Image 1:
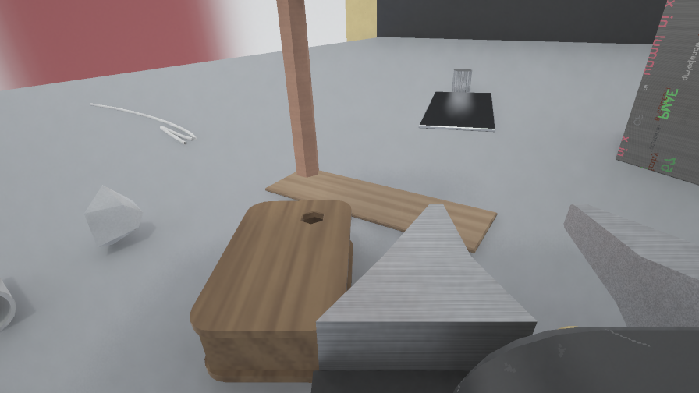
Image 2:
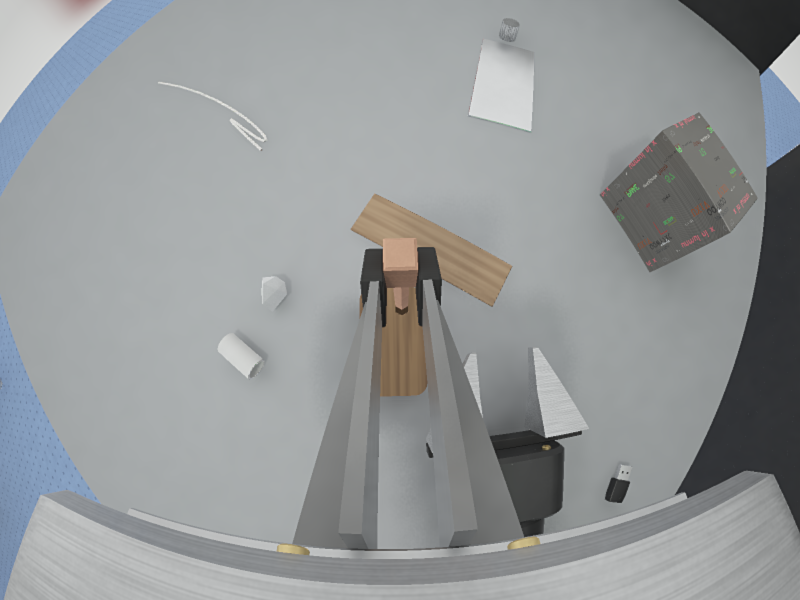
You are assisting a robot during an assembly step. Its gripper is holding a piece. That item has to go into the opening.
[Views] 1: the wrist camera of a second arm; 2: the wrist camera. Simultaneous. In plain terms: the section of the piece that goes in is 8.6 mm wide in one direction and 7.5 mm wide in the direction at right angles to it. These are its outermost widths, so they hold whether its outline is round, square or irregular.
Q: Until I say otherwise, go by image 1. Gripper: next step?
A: It's lined up and straight, so push it straight in.
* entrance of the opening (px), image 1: (312, 217)
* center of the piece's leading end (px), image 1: (308, 172)
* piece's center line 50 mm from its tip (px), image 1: (292, 18)
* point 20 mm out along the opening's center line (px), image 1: (307, 169)
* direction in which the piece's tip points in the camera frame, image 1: [0.04, 0.88, 0.48]
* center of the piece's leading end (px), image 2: (401, 302)
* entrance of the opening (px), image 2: (401, 308)
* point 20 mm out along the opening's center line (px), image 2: (401, 302)
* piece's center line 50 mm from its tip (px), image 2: (401, 280)
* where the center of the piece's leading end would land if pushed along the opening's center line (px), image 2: (401, 308)
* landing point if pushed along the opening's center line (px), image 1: (312, 217)

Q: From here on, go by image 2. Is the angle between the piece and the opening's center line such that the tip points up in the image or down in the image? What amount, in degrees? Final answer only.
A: 0 degrees
